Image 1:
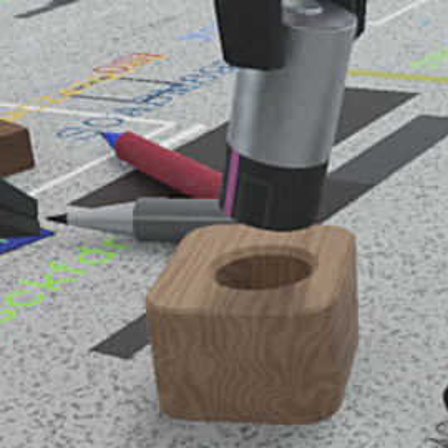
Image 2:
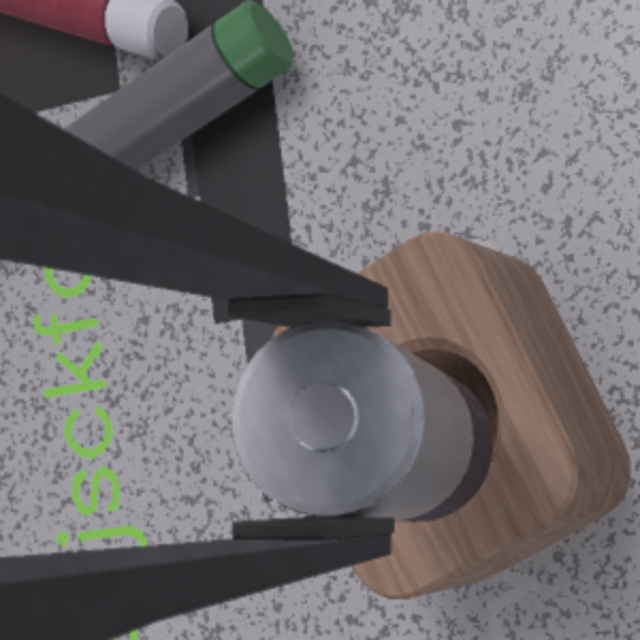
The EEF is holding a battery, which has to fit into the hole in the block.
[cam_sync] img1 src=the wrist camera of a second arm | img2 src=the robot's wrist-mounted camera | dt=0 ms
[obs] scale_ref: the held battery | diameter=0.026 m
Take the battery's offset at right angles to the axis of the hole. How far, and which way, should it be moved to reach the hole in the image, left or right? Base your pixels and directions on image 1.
3 mm left

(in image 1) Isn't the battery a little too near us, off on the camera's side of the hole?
Yes

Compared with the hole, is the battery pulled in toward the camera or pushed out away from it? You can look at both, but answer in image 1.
Pulled in

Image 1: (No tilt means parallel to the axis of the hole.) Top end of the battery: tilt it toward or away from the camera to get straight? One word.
away

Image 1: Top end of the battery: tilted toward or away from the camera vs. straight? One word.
toward

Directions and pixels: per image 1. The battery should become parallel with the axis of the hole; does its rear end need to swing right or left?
left

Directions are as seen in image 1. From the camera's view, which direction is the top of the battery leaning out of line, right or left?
Right
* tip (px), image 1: (268, 209)
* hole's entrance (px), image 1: (262, 266)
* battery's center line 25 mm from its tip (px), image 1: (284, 114)
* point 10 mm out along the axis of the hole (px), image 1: (259, 231)
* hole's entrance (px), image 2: (428, 420)
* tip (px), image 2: (418, 446)
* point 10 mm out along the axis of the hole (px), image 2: (402, 419)
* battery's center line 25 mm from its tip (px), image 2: (378, 433)
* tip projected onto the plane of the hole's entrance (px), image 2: (465, 446)
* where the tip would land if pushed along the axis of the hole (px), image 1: (273, 278)
